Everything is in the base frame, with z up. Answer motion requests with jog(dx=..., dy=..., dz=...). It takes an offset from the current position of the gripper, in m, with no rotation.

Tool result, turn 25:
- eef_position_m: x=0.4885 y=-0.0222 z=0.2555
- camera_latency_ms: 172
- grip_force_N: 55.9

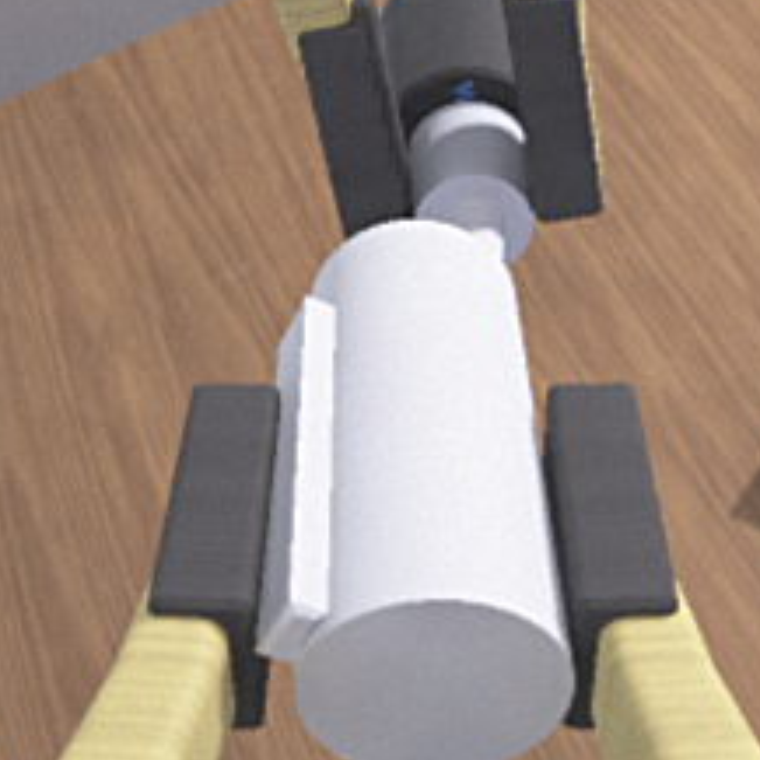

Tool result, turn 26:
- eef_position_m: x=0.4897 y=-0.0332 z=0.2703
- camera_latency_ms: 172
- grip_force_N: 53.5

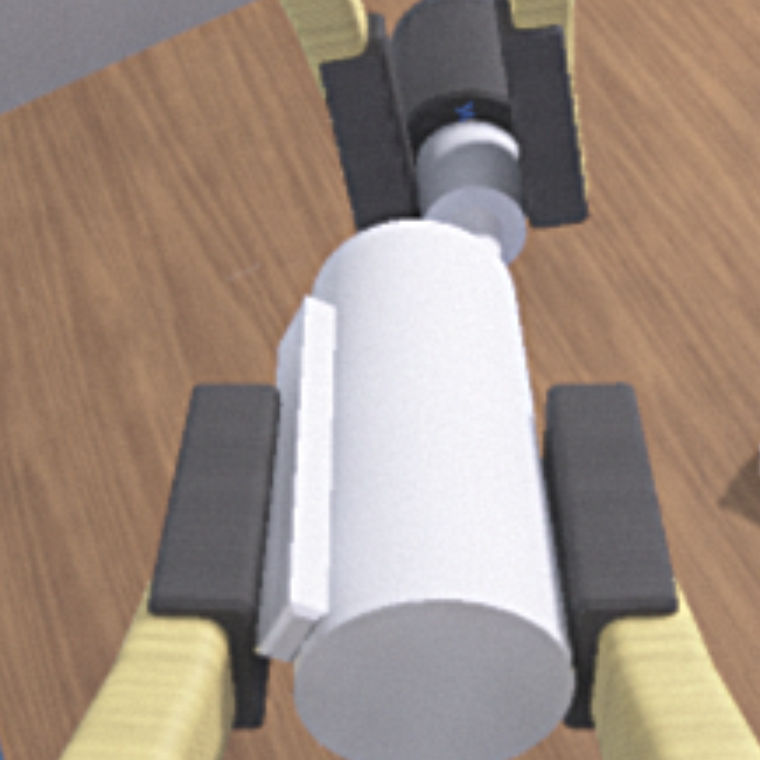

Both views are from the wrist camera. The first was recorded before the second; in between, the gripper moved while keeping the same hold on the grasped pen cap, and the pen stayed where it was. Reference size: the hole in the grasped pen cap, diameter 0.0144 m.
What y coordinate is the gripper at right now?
-0.0332 m
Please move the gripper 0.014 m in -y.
jog(dx=0.0000, dy=-0.0140, dz=0.0000)
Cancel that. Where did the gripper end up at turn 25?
x=0.4885 y=-0.0222 z=0.2555
